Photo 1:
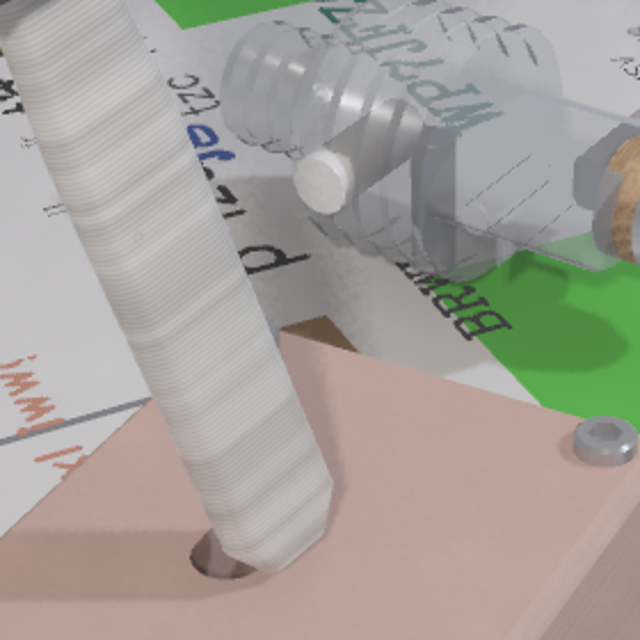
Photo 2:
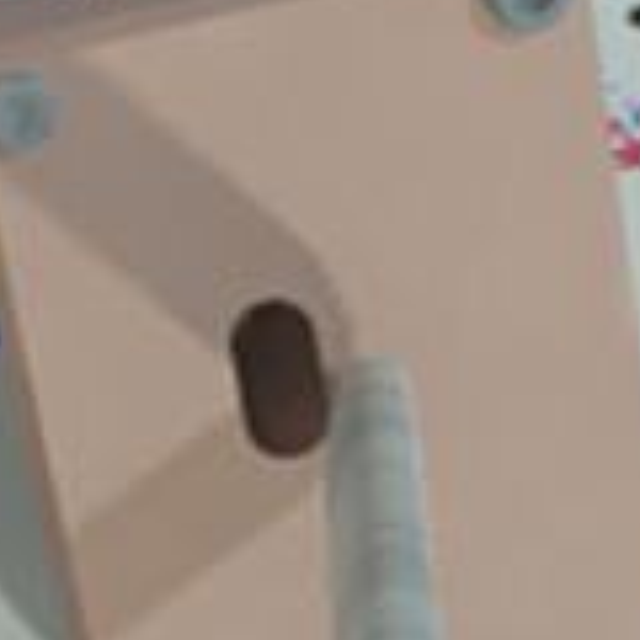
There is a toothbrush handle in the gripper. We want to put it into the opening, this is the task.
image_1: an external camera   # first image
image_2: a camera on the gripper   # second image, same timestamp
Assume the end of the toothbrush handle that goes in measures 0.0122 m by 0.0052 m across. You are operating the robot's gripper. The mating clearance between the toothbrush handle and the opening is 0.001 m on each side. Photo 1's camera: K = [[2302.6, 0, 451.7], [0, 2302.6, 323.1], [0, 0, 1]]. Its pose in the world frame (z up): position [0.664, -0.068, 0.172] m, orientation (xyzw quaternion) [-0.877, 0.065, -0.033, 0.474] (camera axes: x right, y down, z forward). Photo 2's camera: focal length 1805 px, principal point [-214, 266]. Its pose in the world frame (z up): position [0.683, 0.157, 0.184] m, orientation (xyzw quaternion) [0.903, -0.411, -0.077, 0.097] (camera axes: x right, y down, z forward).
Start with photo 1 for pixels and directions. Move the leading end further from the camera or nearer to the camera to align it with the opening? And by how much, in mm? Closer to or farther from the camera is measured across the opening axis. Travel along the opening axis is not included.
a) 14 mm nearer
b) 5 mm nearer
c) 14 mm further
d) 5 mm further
d
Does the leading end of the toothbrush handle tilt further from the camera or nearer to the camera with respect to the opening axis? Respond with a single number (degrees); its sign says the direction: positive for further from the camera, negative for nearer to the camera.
0.7
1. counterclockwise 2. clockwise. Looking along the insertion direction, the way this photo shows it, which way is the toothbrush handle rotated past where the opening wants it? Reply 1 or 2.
2
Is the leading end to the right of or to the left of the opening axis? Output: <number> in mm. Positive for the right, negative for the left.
4
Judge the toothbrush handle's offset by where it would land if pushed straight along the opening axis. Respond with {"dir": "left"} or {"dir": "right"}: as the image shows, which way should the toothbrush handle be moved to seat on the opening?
{"dir": "left"}
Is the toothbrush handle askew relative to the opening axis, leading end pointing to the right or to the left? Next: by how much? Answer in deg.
16.2° right
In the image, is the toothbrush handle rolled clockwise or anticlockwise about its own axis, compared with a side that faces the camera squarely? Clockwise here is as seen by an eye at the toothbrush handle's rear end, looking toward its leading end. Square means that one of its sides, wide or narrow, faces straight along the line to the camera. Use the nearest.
anticlockwise
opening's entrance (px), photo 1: [248, 533]
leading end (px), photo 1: [292, 546]
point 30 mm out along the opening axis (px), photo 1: [230, 260]
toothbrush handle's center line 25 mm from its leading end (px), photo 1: [198, 333]
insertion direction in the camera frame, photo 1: [0.00, 0.84, 0.55]
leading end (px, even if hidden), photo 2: [364, 397]
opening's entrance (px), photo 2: [280, 380]
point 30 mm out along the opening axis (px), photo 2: [371, 513]
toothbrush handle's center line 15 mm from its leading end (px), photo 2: [372, 496]
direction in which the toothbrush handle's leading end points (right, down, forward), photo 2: [0.24, -0.43, 0.87]
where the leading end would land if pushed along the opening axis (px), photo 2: [357, 389]
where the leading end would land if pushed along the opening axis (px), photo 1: [293, 565]
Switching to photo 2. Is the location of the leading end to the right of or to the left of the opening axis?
right
